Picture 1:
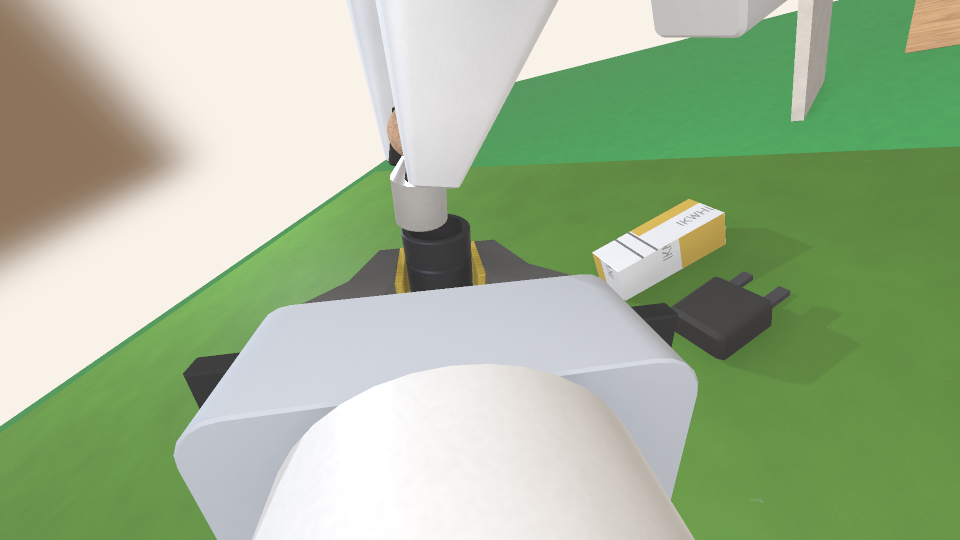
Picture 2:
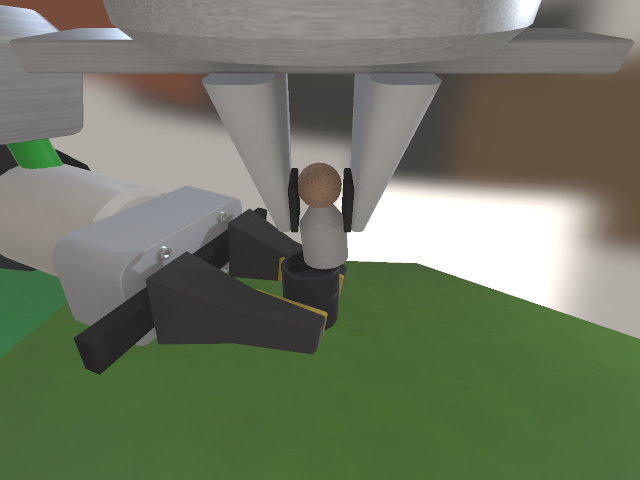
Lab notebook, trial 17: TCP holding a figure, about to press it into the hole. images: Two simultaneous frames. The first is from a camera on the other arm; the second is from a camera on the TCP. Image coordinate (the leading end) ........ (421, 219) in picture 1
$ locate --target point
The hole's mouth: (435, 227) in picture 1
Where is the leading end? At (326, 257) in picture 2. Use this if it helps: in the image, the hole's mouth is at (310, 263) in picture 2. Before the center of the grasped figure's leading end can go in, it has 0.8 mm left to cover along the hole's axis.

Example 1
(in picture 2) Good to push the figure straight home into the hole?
Not yet. Tilt the figure's back end 5° right, pivoting on its leading end. Move the figure 5.6 mm left and 2.4 mm closer to the camera. Then guide it straight in.
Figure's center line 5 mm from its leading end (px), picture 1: (420, 205)
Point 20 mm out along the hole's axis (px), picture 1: (429, 161)
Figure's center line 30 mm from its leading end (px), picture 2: (318, 176)
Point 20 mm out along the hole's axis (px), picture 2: (309, 210)
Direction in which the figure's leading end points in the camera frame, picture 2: [0.09, 0.88, 0.46]
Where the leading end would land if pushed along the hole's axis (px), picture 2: (326, 259)
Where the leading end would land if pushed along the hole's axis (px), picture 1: (422, 221)
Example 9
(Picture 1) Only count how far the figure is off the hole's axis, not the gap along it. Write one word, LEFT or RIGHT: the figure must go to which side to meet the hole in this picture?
RIGHT
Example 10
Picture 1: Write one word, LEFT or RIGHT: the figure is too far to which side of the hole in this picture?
LEFT
